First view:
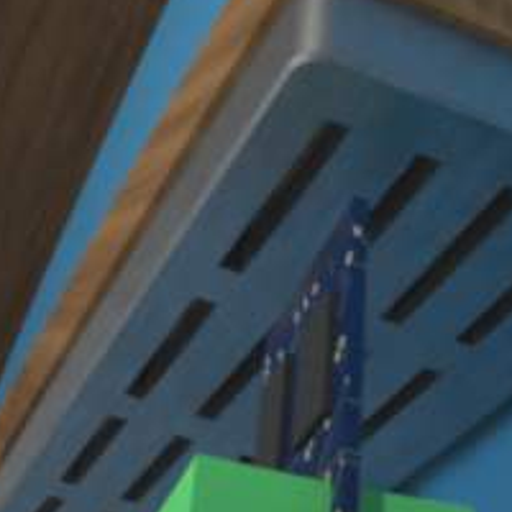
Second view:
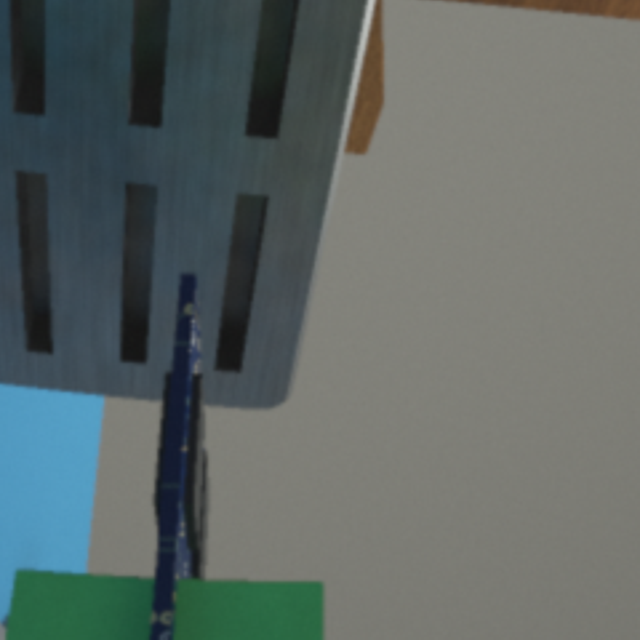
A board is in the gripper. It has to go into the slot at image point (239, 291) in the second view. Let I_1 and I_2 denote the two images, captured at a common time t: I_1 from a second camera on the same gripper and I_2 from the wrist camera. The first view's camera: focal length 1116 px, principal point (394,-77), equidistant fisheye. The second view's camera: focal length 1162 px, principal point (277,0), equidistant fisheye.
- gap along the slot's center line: 9.6 mm
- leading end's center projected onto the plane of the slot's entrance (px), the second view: (199,294)
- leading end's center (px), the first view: (313,273)
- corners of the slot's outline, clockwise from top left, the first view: (325,117), (352,128), (241,274), (217,266)
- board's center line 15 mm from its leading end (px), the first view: (305,384)
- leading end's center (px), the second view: (194,361)
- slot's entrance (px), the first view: (279,203)
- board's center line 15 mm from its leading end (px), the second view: (185,477)
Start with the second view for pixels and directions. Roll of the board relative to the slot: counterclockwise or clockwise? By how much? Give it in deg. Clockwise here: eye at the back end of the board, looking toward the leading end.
counterclockwise, 6 deg
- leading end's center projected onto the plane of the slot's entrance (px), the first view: (318,209)
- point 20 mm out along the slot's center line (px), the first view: (265,342)
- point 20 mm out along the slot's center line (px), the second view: (233,437)
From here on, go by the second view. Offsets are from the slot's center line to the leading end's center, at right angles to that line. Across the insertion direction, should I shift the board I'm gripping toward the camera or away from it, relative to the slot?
I should shift it toward the camera.
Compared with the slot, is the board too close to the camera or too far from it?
Too far
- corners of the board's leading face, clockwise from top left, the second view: (180,272), (196,272), (205,435), (192,434)
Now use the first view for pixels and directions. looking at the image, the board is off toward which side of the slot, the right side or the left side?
the right side
